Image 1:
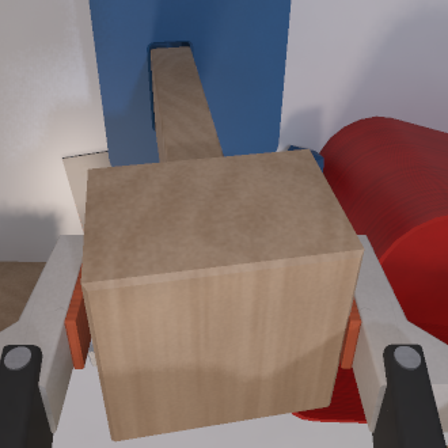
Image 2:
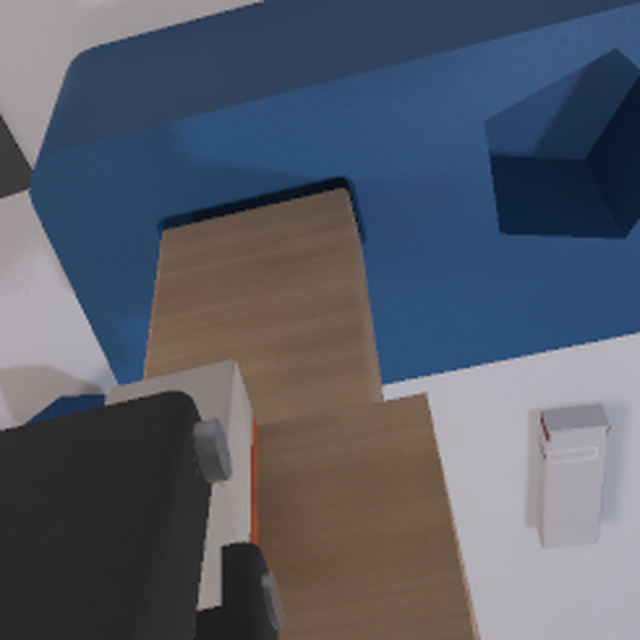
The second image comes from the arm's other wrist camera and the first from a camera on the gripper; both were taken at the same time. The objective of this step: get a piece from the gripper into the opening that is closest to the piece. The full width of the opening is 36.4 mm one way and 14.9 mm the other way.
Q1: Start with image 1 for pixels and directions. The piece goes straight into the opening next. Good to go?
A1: Yes. It's lined up and straight, so push it straight in.
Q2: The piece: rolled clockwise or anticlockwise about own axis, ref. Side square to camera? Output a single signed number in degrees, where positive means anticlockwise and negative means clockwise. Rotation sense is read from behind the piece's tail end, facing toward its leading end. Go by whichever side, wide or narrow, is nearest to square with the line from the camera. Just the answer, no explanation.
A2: -8
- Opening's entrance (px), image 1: (171, 88)
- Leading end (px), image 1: (172, 92)
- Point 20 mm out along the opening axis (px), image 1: (177, 115)
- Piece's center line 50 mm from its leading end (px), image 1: (188, 171)
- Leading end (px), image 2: (262, 241)
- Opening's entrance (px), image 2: (262, 233)
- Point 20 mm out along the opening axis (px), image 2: (263, 294)
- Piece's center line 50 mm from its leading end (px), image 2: (264, 420)
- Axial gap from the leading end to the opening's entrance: 2.9 mm
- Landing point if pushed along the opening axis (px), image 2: (262, 233)
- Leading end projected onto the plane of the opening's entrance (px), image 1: (171, 88)
